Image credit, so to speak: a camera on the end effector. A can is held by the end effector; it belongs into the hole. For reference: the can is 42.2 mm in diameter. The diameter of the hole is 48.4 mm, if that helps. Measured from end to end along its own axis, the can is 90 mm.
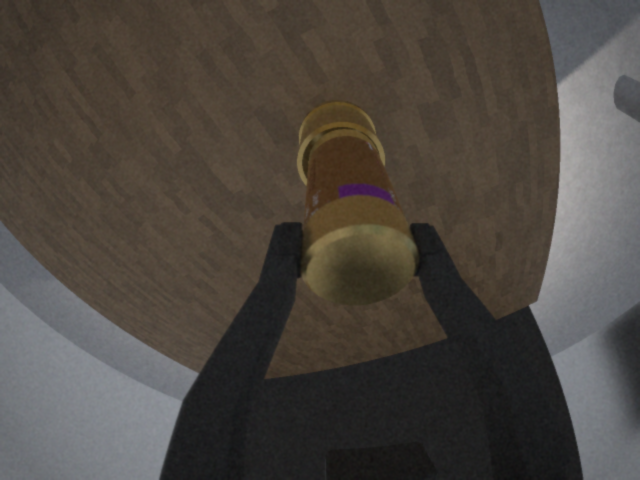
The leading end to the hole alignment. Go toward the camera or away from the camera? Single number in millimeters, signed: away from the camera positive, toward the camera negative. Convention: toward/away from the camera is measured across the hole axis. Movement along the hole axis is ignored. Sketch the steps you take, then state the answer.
Leading end at (343, 160), hole at (341, 163)
Gap along the axis ≈ 0.2 mm
Pushed straight in, it lands at (343, 160)
Its miss has a component of 3.2 px toward the camera
Scale that way ≈ 1.45 px/mm
Offset = 3.2 / 1.45 = 2.2 mm
Final answer: +2.2

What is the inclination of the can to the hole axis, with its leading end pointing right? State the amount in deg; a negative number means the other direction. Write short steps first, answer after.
Leading end at (343, 160)
50 mm back along its center line: (351, 207)
If it were straight, that would be at (351, 207)
The difference has a component of 0.1 px right
At about 2.19 px/mm, that's 0.1 / 2.19 = 0.0 mm
Its tail end leans asin(0.0 / 50) = 0° that way
Final answer: 0

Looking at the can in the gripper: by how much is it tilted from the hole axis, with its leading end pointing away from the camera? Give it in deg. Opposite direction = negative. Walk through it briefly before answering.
If it were straight, the can would be seen about 26° from end-on
It's seen about 26° from end-on
Its tail end leans 26 - 26 = 0°
Final answer: 0
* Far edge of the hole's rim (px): (346, 196)
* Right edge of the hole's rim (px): (380, 158)
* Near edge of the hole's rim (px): (335, 127)
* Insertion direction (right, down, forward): [0.00, -0.67, 0.74]
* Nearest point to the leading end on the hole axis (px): (341, 164)
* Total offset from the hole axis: 2.7 mm
